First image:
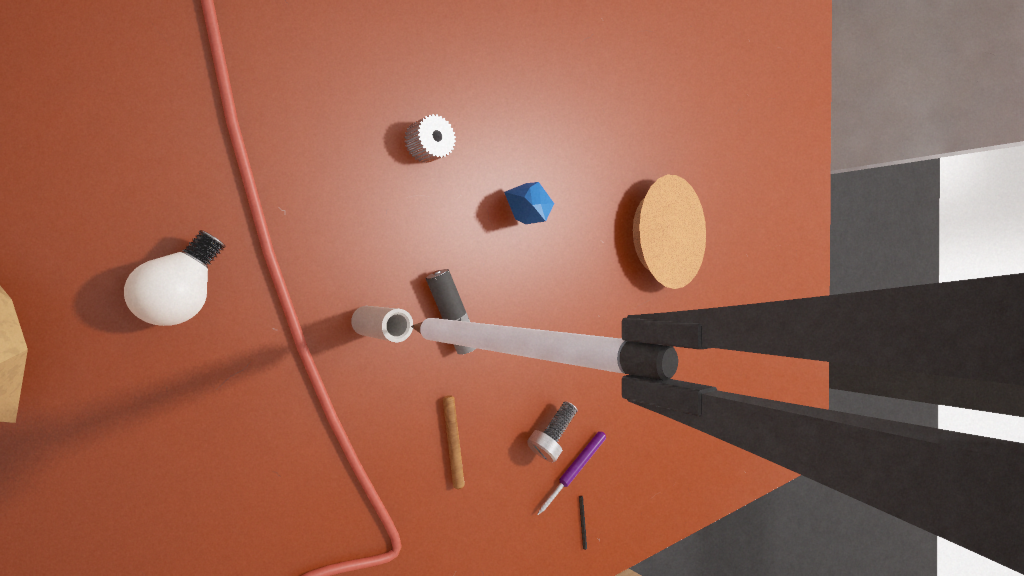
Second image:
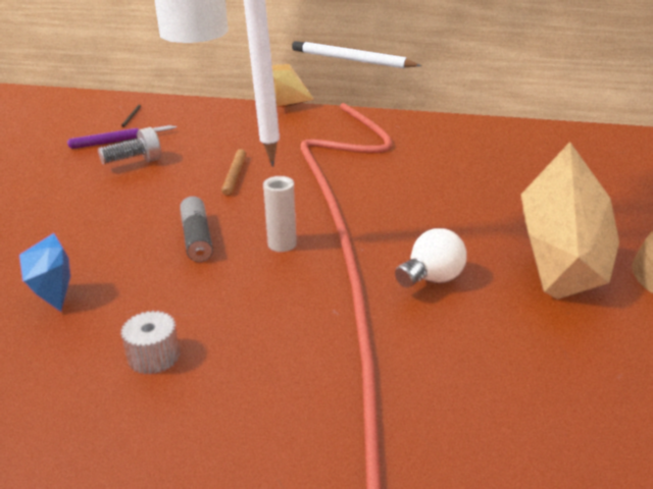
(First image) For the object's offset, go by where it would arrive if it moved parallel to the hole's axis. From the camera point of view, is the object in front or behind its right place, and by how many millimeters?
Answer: Behind, 2.5 mm
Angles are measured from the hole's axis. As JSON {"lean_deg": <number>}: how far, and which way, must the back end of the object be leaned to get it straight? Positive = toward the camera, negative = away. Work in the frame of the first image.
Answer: {"lean_deg": 2.3}
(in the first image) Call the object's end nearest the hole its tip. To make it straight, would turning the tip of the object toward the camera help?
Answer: No
